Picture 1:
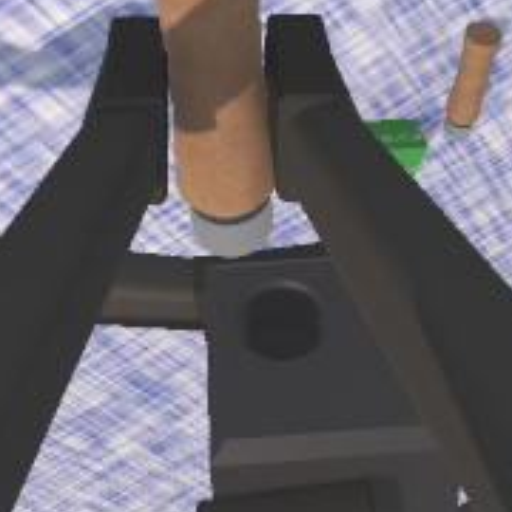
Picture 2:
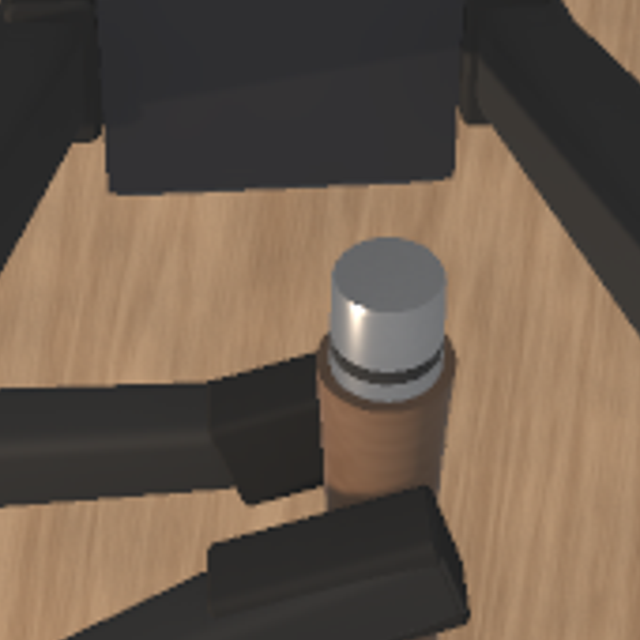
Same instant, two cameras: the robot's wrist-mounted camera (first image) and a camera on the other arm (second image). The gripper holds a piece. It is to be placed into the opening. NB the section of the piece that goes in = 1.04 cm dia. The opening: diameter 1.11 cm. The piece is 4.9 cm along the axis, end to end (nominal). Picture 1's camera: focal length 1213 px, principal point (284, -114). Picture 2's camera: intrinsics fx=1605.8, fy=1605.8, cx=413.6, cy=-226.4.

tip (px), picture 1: (233, 224)
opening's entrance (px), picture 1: (282, 320)
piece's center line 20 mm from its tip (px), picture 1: (221, 115)
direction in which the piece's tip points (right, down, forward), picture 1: [0.05, 0.81, 0.59]
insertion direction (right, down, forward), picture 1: [0.02, 0.81, 0.58]
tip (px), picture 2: (389, 273)
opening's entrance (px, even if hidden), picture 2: (317, 129)
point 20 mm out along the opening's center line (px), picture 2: (315, 301)
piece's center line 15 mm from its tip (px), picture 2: (384, 401)
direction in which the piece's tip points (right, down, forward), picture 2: [0.03, -0.92, -0.40]
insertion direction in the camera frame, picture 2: [0.03, -0.90, -0.43]
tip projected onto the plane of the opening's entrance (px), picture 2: (392, 167)
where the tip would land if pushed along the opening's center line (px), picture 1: (236, 283)
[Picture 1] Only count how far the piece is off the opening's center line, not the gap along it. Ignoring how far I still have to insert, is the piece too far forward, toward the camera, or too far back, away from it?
It's too far back.
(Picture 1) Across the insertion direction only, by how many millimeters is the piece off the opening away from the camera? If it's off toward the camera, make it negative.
+6.1 mm
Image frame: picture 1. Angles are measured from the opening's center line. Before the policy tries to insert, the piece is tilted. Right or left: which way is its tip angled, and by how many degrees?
Right, 2 degrees
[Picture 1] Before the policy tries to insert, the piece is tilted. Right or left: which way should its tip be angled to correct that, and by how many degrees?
Left, 2 degrees
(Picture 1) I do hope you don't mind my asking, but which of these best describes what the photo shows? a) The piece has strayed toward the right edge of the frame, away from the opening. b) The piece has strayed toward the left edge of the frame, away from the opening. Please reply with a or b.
b
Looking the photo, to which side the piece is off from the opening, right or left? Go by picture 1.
Left
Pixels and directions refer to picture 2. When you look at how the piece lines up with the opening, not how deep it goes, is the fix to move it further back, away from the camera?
Yes
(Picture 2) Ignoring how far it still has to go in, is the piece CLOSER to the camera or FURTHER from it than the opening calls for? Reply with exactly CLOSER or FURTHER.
CLOSER
